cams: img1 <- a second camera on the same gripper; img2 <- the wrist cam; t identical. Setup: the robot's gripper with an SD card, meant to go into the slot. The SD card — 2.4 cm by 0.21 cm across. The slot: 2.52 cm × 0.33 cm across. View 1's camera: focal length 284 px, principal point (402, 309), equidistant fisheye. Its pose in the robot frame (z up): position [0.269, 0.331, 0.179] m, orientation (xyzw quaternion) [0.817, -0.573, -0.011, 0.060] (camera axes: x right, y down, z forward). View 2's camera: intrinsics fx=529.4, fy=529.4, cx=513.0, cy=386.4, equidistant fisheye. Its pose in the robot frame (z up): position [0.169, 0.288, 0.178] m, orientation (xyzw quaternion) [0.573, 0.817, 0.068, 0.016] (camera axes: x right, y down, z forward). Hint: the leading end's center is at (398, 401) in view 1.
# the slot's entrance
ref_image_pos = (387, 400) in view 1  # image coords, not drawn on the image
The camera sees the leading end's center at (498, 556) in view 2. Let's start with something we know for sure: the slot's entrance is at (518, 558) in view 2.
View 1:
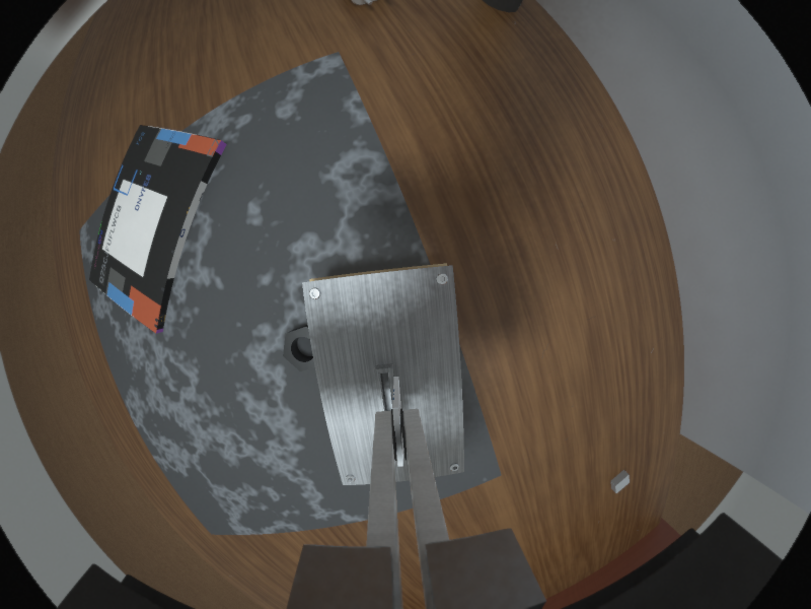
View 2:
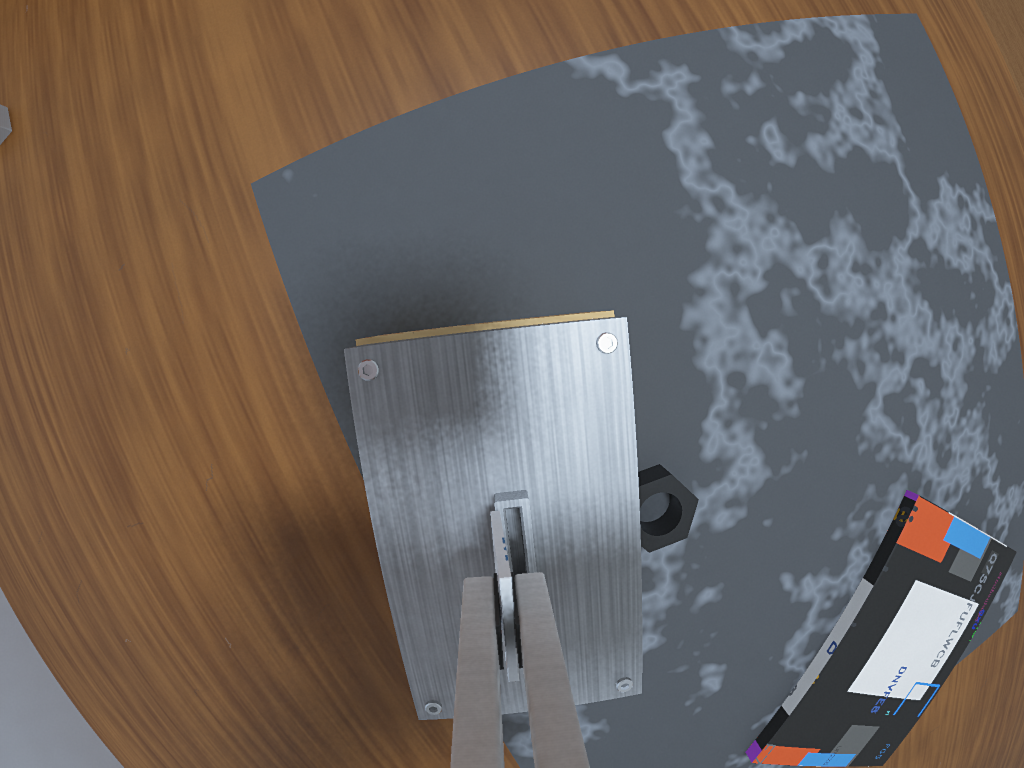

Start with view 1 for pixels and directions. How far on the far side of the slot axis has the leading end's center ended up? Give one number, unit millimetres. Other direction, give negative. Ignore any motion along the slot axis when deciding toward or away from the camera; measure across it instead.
0.7

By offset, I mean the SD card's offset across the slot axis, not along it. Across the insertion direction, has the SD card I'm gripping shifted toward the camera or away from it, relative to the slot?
It has shifted away from the camera.

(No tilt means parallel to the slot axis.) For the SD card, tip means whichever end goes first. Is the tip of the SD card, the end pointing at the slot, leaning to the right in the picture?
Yes

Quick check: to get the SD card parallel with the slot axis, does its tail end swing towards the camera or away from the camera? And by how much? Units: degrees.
away, 1 degree

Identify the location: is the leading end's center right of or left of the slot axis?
right

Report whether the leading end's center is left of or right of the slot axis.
right

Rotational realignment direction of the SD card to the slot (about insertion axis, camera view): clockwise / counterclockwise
counterclockwise

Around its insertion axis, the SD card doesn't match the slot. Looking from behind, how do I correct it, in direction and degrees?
Counter-clockwise by 2°
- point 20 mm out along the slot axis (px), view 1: (387, 421)
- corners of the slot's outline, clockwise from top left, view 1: (380, 374), (387, 373), (394, 424), (387, 424)
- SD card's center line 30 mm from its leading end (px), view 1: (398, 436)
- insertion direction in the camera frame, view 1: [-0.05, -0.11, 0.99]
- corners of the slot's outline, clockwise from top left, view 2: (505, 510), (519, 508), (530, 601), (516, 603)
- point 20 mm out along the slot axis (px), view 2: (524, 599)
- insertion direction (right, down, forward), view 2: [-0.05, -0.13, 0.99]
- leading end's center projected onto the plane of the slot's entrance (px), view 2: (498, 556)
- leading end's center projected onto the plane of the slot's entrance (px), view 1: (398, 401)
